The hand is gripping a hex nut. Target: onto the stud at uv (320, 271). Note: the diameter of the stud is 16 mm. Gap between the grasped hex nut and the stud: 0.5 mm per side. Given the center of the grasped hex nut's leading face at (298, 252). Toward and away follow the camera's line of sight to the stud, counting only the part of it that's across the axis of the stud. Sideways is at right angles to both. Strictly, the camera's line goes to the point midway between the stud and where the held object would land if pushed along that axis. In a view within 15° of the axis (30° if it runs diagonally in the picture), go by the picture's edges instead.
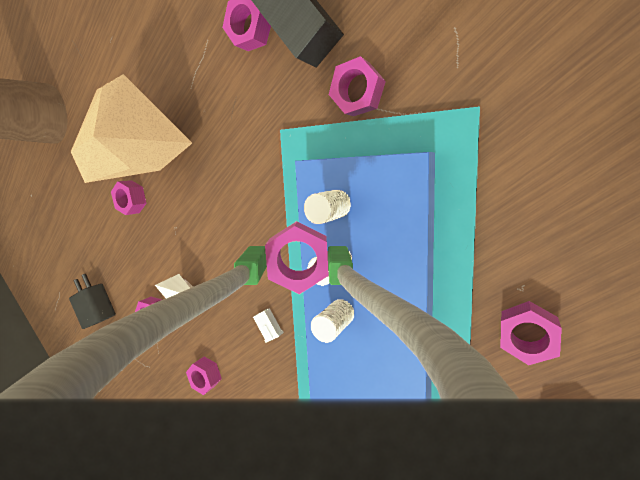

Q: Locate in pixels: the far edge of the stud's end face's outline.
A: (309, 276)

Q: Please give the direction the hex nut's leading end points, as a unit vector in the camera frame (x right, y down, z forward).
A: [0.00, -0.21, 0.98]

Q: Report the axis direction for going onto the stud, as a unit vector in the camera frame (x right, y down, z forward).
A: [0.46, -0.20, 0.86]

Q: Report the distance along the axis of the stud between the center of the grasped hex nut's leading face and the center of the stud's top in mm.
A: 22 mm

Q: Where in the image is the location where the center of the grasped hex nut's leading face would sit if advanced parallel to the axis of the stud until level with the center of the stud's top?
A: (320, 243)

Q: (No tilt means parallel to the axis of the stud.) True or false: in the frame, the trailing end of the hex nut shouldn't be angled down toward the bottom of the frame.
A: True

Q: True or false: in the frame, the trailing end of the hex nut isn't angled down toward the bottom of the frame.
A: False

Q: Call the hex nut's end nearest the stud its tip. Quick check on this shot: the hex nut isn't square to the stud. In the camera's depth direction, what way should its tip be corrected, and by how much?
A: Toward the camera, 24°

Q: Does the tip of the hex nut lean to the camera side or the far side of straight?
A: It leans to the far side, by 24°.

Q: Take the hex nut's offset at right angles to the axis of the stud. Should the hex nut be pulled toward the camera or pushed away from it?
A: pushed

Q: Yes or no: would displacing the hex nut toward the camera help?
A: No
